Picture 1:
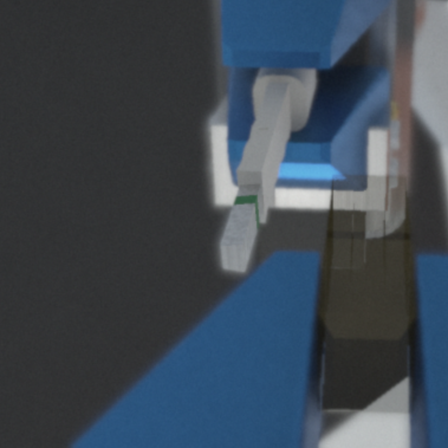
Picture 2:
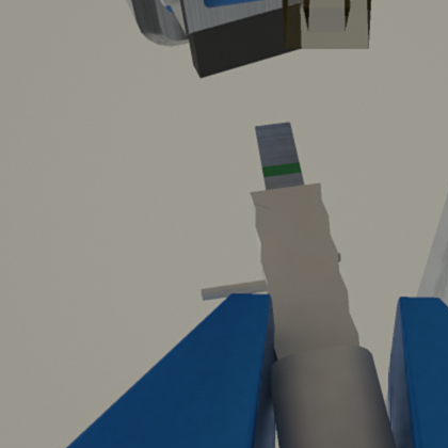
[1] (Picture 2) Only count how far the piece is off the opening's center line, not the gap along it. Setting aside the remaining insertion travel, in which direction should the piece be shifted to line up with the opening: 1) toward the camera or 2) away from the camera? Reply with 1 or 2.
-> 1

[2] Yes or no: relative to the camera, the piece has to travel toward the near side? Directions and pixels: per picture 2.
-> Yes

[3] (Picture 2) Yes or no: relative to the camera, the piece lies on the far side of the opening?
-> Yes

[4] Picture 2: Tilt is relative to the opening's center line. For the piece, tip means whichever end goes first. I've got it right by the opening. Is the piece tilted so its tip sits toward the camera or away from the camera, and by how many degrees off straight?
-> Tip away from the camera, 4°

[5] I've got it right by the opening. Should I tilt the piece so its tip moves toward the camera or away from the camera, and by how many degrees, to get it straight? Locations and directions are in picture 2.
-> Tip toward the camera, 4°

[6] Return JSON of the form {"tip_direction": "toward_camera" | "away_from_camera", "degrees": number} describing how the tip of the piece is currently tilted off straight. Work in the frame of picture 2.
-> {"tip_direction": "away_from_camera", "degrees": 4}

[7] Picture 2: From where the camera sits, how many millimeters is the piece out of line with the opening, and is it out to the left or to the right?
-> 5.7 mm, to the left

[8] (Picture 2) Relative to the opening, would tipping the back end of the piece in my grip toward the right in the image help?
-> No
